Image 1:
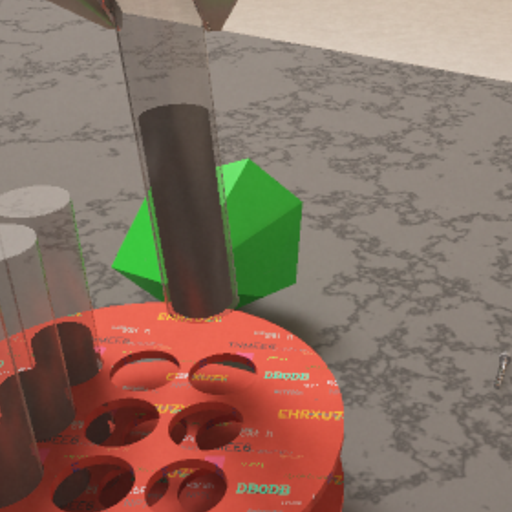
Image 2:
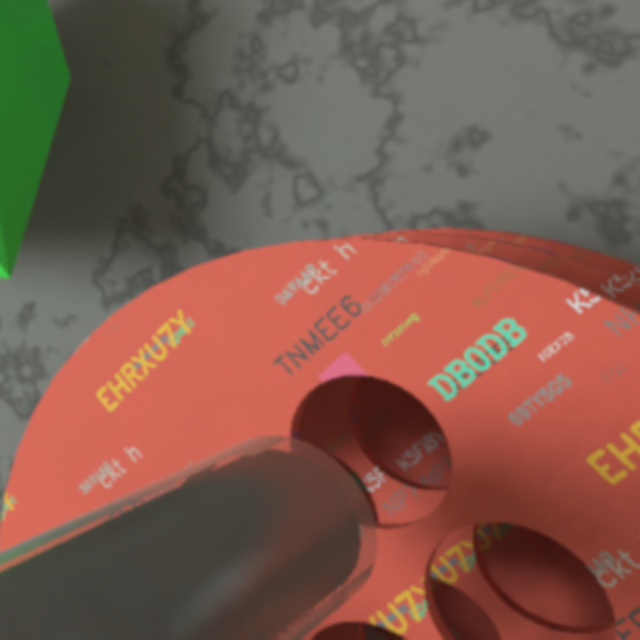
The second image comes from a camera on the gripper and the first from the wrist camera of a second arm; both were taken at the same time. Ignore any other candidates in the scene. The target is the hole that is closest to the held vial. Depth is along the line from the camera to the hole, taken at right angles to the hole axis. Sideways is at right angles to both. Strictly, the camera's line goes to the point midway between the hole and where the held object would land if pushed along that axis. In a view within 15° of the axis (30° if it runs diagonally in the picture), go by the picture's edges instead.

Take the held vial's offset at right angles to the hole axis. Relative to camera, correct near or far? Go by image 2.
Near
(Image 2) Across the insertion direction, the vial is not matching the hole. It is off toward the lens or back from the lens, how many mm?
Back from the lens, 3.4 mm.
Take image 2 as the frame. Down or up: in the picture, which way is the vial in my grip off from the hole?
down
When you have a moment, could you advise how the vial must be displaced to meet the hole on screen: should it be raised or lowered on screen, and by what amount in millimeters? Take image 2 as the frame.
Raised, 2.7 mm
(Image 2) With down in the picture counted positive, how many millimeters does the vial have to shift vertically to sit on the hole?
-2.7 mm
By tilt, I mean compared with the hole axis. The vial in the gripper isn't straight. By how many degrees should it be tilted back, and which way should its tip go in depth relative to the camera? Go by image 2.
2°, tip away from the camera
